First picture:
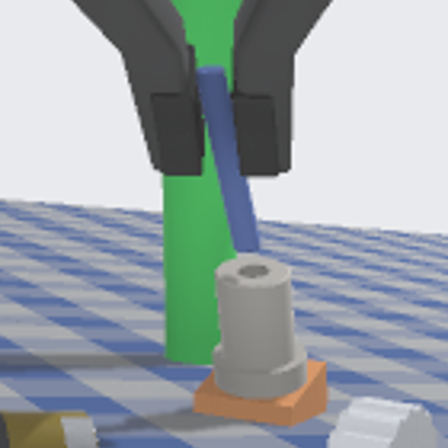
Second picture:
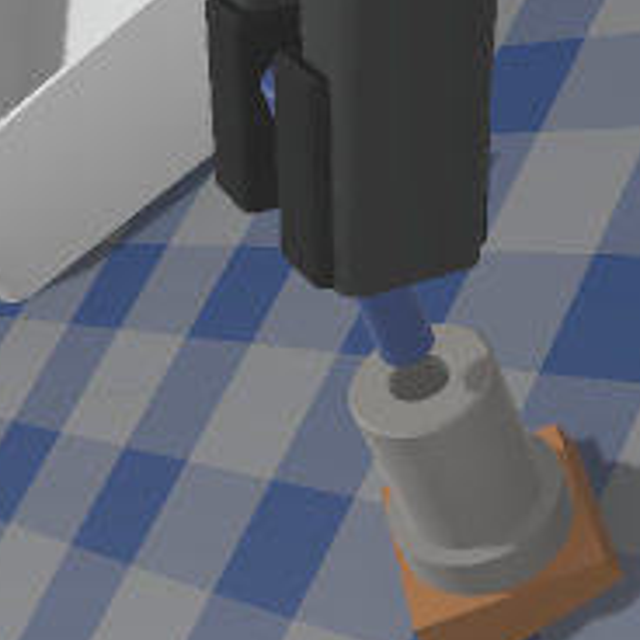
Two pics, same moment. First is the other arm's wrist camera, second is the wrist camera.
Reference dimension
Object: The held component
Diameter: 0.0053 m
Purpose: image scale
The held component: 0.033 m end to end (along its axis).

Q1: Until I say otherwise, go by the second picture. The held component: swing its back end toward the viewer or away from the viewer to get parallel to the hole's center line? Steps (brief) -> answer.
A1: Leading end at [407, 346]
10 mm back along its center line: [377, 274]
If it were straight, that would be at [371, 267]
The difference has a component of 8.6 px toward the viewer
At about 7.1 px/mm, that's 8.6 / 7.1 = 1.2 mm
Its back end leans asin(1.2 / 10) = 7° that way, so its leading end points away from the viewer
=> Away
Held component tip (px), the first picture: [247, 248]
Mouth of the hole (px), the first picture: [252, 270]
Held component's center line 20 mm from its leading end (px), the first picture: [225, 144]
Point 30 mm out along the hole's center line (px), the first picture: [240, 113]
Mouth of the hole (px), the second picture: [420, 376]
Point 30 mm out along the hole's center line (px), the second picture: [305, 125]
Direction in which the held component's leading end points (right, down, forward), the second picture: [0.27, 0.64, 0.72]
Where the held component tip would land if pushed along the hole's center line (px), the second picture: [422, 379]
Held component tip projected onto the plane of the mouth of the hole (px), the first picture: [249, 270]
